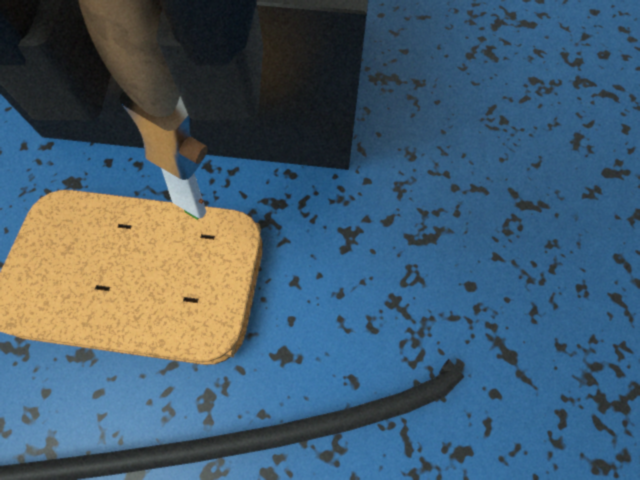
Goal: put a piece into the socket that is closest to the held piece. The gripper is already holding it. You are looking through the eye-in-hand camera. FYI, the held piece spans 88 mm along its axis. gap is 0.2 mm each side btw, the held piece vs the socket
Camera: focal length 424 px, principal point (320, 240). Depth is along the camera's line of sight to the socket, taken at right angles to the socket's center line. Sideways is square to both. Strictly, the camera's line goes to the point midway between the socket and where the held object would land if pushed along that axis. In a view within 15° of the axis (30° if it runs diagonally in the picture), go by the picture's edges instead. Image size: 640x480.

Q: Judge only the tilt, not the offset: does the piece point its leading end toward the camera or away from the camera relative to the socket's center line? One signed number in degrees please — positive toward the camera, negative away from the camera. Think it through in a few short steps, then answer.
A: Leading end at (192, 215)
50 mm back along its center line: (163, 126)
If it were straight, that would be at (122, 99)
The difference has a component of 38.1 px toward the camera
At about 3.98 px/mm, that's 38.1 / 3.98 = 9.6 mm
Its top leans asin(9.6 / 50) = 11° that way, so its leading end points away from the camera
=> -11

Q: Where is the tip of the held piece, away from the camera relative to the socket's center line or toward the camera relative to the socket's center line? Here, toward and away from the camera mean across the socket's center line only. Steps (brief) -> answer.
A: Leading end at (192, 215), socket at (207, 236)
Gap along the axis ≈ 24.4 mm
Pushed straight in, it lands at (211, 246)
Its miss has a component of 9.9 px toward the camera
Scale that way ≈ 2.49 px/mm
Offset = 9.9 / 2.49 = 4.0 mm
=> toward

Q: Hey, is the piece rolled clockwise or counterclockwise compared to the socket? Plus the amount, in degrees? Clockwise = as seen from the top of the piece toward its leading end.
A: clockwise, 21°

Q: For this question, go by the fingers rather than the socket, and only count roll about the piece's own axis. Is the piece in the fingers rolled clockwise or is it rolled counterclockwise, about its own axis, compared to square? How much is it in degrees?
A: clockwise, 29°

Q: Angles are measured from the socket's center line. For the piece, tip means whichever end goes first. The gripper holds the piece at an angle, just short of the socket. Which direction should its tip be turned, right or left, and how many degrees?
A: Right, 5 degrees

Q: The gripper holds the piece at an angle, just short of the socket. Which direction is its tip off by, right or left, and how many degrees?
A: Left, 5 degrees
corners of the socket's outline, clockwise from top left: (201, 234), (214, 236), (213, 239), (200, 237)
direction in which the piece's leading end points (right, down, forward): [-0.17, 0.29, 0.94]
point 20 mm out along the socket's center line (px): (192, 211)
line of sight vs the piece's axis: 21°
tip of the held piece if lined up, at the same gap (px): (188, 204)
